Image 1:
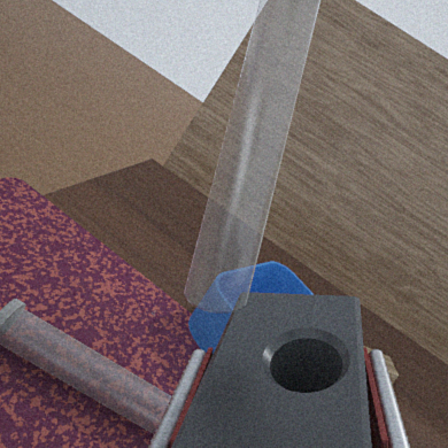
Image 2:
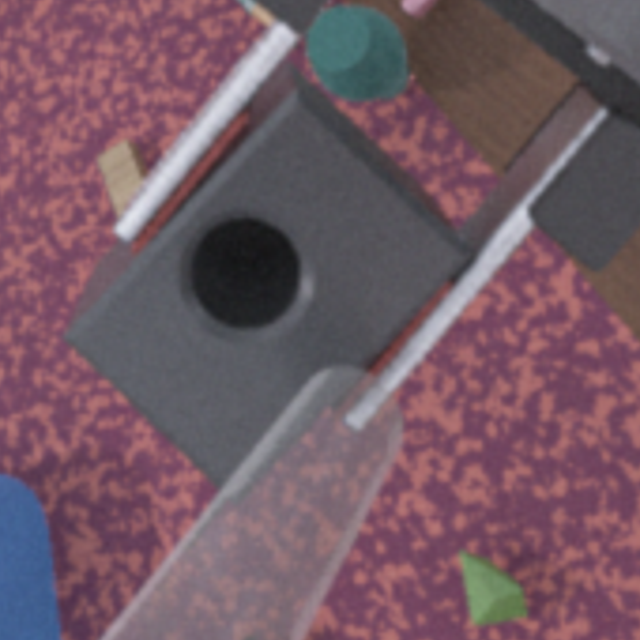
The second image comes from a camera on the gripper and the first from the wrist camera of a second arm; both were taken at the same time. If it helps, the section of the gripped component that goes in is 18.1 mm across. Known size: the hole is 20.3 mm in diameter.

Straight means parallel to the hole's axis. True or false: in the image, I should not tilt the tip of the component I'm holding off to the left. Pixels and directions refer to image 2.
False

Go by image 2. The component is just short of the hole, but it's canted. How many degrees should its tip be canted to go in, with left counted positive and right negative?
+17.2°

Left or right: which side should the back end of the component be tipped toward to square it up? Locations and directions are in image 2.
Right

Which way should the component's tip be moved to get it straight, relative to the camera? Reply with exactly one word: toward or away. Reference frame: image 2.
toward

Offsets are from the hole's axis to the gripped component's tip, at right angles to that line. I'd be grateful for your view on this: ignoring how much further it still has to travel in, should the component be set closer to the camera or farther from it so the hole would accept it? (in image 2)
closer

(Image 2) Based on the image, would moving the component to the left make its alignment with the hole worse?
No

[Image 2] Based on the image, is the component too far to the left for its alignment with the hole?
No
